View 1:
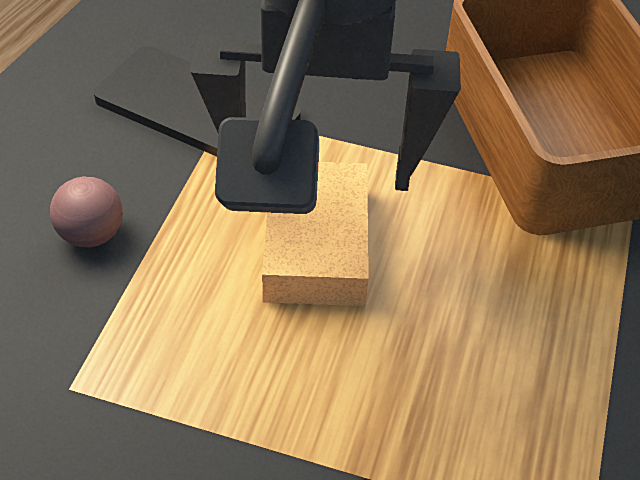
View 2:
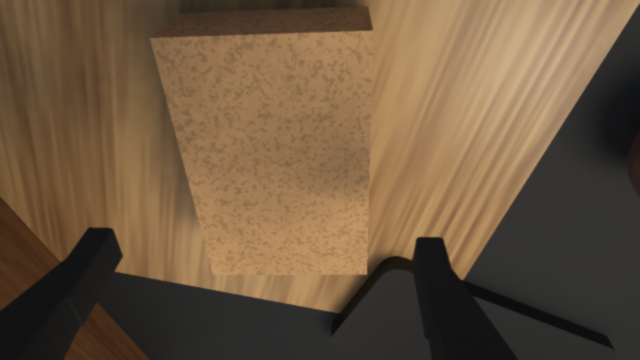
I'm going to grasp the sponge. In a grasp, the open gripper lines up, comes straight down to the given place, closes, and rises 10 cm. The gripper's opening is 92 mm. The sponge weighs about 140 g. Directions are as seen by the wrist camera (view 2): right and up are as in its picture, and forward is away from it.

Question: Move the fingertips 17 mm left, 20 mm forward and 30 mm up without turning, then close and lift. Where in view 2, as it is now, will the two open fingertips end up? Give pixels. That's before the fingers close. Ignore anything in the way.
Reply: (97, 152) and (353, 158)

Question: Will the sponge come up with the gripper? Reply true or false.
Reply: false
